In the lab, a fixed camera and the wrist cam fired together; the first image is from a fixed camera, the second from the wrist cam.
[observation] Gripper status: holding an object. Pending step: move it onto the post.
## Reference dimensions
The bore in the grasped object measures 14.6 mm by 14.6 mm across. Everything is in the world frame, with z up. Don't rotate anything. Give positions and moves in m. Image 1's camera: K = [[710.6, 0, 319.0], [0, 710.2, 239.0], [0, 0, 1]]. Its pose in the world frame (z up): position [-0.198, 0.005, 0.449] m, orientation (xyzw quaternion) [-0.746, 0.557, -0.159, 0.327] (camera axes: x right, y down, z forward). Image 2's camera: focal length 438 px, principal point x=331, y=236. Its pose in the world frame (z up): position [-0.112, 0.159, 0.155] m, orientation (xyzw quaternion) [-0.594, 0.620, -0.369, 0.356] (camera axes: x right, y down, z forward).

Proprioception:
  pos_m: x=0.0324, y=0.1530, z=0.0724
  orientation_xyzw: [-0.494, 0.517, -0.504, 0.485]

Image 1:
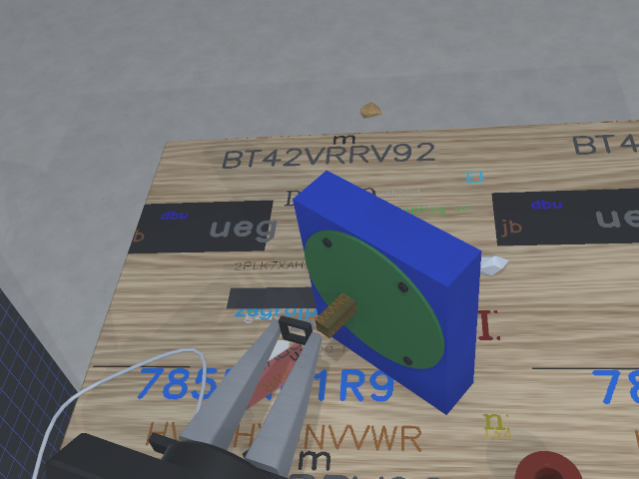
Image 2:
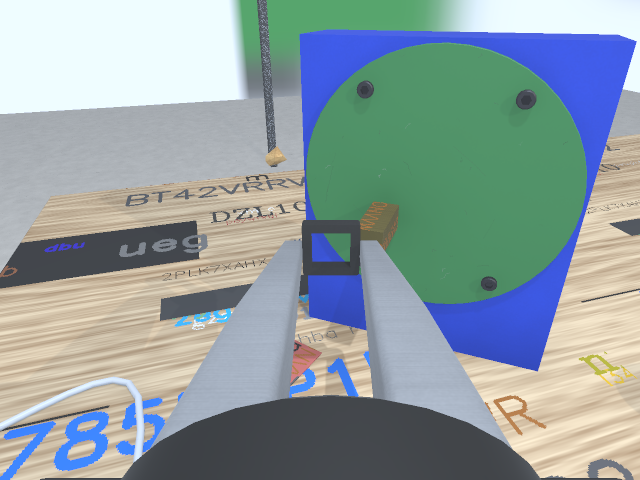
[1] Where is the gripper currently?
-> x=0.0324, y=0.1530, z=0.0724
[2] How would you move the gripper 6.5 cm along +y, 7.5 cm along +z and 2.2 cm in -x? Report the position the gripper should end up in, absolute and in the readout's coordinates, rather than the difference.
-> x=0.0104, y=0.2180, z=0.1474
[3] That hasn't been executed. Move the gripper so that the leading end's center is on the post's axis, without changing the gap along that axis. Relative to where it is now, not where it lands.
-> x=-0.0045, y=-0.0107, z=-0.0024
